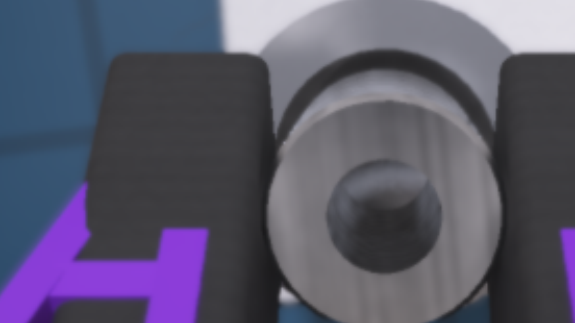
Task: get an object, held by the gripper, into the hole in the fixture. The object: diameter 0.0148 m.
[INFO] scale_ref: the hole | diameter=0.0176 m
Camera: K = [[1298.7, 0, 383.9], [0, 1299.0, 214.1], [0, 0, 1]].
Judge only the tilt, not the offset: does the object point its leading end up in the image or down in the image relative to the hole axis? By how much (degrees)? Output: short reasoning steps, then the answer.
Leading end at x=384, y=165
20 mm back along its center line: x=384, y=208
If it were straight, that would be at x=362, y=202
The difference has a component of 5.9 px down in the image
At about 16.01 px/mm, that's 5.9 / 16.01 = 0.4 mm
Its back end leans asin(0.4 / 20) = 1° that way, so its leading end points up in the image
Final answer: 1 degree up
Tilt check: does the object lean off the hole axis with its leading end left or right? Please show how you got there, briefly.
Leading end at x=384, y=165
20 mm back along its center line: x=384, y=208
If it were straight, that would be at x=362, y=202
The difference has a component of 22.1 px right
At about 16.13 px/mm, that's 22.1 / 16.13 = 1.4 mm
Its back end leans asin(1.4 / 20) = 4° that way, so its leading end points left
Final answer: left
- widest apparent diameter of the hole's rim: 226 px
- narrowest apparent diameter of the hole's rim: 222 px
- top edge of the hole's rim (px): x=385, y=48
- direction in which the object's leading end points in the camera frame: [0.00, -0.17, 0.99]
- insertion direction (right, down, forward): [0.07, -0.15, 0.99]
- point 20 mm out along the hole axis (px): x=363, y=198
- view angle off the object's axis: 8 degrees
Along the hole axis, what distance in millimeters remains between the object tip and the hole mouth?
Unclear from nearly end-on: probably 0 to 6 mm. A side view would help.
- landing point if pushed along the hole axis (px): x=384, y=164
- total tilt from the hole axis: 4 degrees
